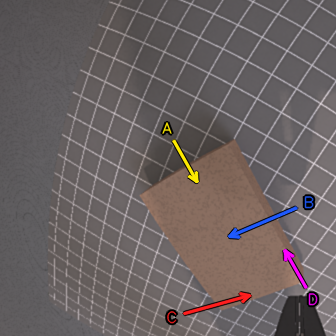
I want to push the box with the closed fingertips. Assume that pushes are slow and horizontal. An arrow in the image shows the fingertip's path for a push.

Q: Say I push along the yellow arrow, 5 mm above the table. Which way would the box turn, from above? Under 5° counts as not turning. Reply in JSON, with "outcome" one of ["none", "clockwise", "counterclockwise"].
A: {"outcome": "none"}
